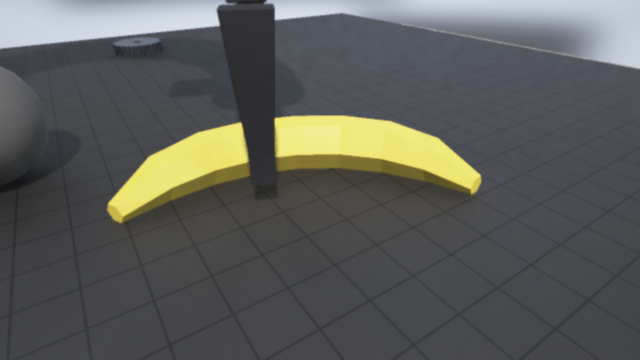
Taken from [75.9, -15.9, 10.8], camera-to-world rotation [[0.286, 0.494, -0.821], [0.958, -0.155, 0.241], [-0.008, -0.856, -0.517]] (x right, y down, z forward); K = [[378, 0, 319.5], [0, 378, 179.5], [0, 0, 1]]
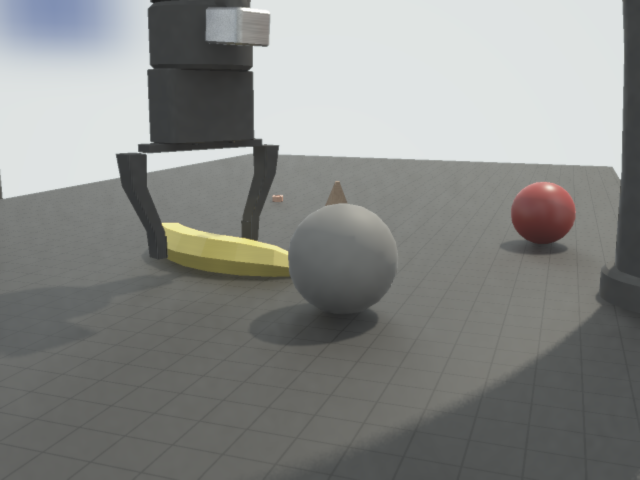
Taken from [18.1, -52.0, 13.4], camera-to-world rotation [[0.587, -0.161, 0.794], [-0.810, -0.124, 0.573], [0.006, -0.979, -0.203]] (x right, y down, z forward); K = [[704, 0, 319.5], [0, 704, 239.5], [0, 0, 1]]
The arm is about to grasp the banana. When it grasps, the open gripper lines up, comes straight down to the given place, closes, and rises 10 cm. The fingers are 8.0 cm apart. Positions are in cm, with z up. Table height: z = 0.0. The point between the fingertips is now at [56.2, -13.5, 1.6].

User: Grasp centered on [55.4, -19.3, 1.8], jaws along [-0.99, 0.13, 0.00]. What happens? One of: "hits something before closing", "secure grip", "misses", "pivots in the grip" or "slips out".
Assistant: slips out
